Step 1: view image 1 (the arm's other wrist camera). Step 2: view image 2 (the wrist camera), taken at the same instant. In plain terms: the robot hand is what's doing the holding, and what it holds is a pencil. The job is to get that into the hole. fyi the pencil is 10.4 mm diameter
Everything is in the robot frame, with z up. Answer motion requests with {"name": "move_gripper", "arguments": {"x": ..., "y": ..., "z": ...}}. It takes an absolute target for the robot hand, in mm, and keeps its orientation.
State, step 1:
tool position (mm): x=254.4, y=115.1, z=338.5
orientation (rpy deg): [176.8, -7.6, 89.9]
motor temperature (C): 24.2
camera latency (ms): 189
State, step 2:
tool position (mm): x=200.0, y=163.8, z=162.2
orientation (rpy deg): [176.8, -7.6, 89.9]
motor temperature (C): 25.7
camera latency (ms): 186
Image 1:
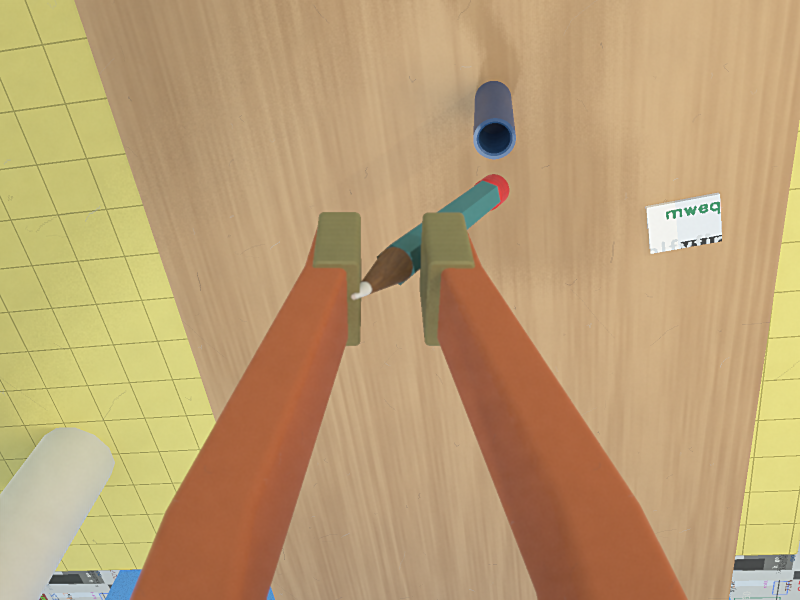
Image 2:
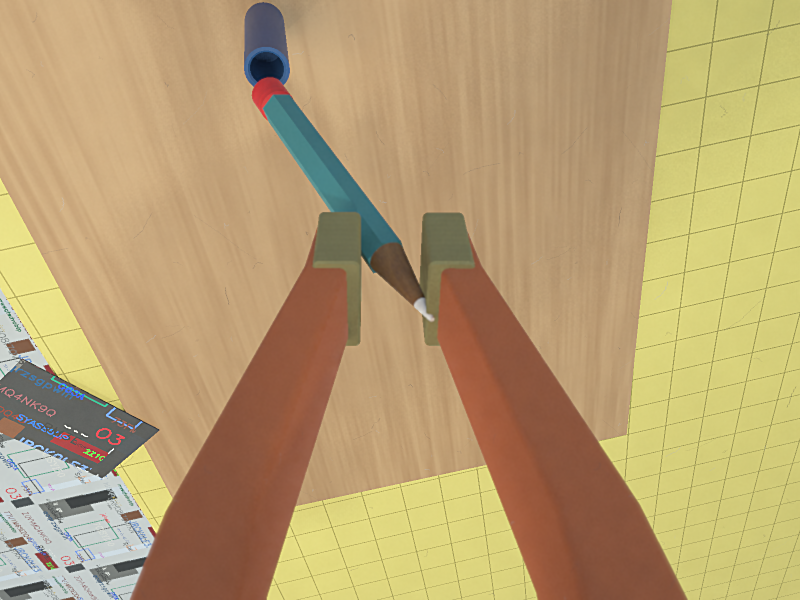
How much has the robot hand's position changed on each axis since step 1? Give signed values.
x=-54.4, y=48.7, z=-176.3
